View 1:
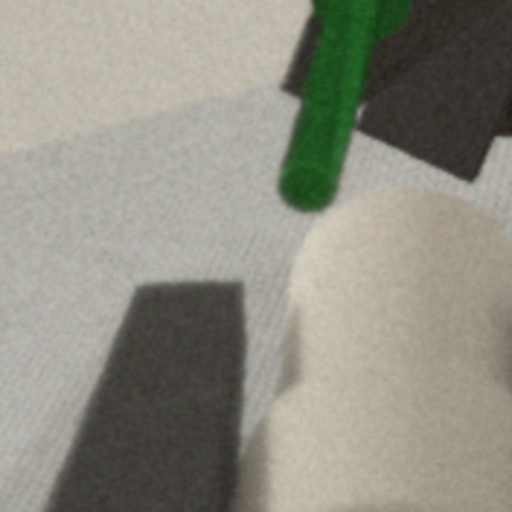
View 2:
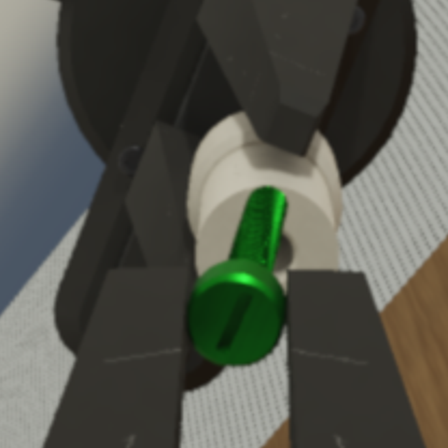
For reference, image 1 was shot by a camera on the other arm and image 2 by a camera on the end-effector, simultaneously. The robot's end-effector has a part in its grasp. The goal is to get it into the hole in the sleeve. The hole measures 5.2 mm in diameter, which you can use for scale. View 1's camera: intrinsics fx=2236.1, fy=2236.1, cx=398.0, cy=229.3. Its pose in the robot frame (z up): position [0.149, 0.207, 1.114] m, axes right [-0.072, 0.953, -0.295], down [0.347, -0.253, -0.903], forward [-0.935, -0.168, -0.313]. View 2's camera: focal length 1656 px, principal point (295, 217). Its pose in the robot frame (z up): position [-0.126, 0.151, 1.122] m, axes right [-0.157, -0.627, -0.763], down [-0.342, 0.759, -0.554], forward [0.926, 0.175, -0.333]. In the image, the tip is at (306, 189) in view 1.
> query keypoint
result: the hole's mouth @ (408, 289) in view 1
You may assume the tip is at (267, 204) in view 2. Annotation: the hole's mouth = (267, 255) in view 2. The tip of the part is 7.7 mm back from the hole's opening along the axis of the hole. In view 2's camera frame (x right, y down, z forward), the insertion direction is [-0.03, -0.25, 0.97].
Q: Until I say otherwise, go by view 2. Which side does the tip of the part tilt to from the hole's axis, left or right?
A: right
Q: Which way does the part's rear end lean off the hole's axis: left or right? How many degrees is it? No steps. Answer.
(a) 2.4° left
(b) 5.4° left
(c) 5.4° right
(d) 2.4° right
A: b
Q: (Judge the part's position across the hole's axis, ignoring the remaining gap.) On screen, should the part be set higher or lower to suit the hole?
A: lower
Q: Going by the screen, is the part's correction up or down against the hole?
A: The correction is down on the screen.
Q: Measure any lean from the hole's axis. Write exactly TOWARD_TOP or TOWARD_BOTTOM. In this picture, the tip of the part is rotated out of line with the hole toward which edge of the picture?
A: TOWARD_TOP
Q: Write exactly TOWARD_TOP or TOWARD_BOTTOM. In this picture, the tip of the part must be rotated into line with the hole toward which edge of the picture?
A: TOWARD_BOTTOM
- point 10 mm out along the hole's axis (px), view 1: (411, 209)
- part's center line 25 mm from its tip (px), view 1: (356, 5)
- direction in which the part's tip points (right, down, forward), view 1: [-0.11, 0.55, -0.83]
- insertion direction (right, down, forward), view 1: [-0.02, 0.49, -0.87]
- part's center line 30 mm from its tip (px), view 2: (234, 320)
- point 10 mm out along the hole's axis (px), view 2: (268, 284)
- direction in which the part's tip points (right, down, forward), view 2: [0.07, -0.30, 0.95]
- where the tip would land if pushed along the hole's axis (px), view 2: (266, 185)
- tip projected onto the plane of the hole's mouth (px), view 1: (299, 250)
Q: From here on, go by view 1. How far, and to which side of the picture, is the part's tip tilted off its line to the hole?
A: 4.8° to the left
